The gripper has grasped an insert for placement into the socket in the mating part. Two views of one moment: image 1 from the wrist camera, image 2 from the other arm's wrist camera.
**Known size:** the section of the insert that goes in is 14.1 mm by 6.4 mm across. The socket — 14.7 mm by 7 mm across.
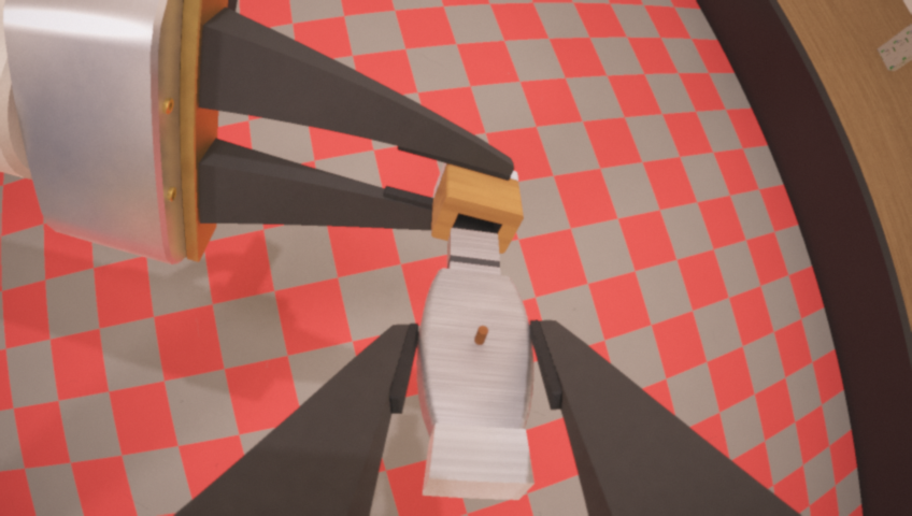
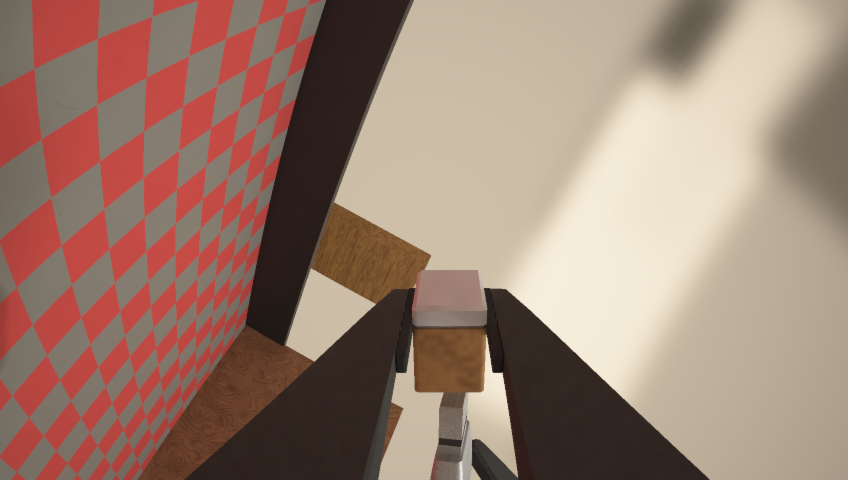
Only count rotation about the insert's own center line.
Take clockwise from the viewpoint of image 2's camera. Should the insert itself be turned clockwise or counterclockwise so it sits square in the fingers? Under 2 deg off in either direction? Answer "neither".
Clockwise
